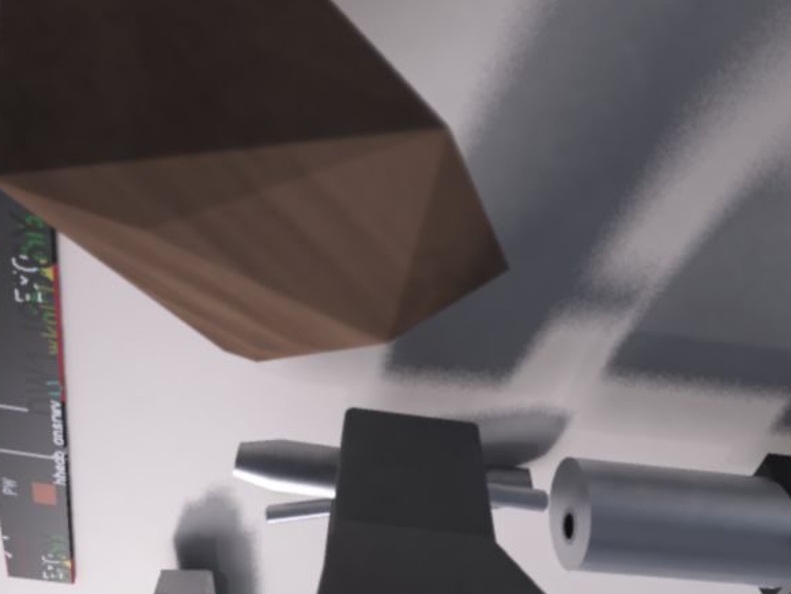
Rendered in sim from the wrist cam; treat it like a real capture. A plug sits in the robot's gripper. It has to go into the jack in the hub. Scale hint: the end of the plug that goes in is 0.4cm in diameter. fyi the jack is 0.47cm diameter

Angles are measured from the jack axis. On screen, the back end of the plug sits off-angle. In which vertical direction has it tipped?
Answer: Up
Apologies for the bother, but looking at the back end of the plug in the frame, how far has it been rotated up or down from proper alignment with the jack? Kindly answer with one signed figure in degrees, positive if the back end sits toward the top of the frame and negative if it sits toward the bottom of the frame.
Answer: +2°
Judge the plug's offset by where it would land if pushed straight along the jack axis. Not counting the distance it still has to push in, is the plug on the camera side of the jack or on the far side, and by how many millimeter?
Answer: On the far side, 3 mm.
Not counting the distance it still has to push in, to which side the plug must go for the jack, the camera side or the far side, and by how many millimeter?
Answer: To the camera side, 3 mm.
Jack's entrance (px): (569, 525)
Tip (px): (546, 501)
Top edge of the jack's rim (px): (569, 512)
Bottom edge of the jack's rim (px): (568, 539)
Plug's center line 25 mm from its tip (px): (414, 483)
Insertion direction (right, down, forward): [0.99, 0.12, 0.11]
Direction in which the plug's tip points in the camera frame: [0.98, 0.16, 0.10]
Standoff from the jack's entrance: 3 mm
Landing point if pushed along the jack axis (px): (564, 503)
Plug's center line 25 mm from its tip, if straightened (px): (413, 489)
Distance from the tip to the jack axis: 5 mm
